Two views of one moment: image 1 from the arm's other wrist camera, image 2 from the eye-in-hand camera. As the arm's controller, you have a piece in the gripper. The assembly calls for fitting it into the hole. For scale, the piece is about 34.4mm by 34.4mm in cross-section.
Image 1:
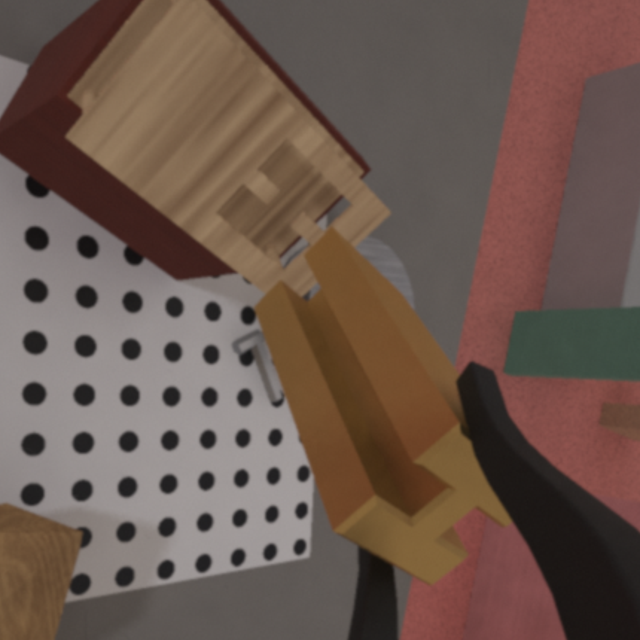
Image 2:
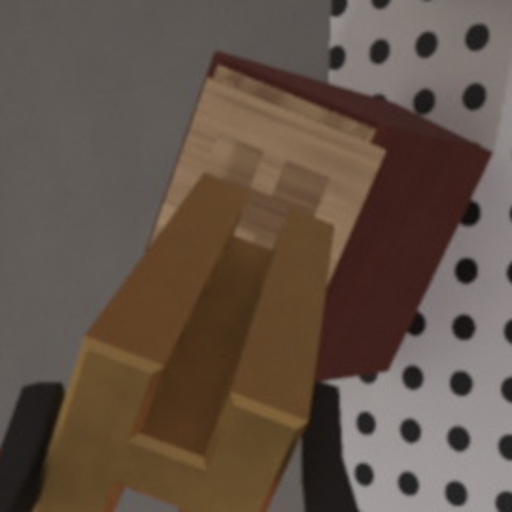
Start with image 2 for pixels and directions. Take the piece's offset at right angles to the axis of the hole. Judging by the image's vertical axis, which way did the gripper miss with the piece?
Up

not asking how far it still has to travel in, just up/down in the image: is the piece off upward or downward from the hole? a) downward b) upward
b
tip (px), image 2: [246, 259]
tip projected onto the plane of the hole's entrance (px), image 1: [290, 213]
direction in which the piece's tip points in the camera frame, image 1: [-0.26, -0.61, 0.75]
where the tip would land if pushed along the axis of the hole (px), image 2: [256, 203]

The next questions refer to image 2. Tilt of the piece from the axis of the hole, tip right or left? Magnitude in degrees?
right, 5 degrees

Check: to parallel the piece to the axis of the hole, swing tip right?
no
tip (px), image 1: [328, 298]
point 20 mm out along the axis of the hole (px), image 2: [250, 227]

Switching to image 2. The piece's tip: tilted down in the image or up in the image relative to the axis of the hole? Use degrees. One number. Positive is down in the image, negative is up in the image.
-2
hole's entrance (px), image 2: [253, 210]
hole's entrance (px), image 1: [285, 209]

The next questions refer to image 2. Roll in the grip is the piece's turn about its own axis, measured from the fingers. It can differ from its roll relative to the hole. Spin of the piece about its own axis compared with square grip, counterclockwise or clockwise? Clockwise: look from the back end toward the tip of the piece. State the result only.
clockwise
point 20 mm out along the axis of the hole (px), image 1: [297, 234]
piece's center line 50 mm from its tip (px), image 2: [213, 340]
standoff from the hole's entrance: 59 mm
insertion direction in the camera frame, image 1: [-0.26, -0.67, 0.69]
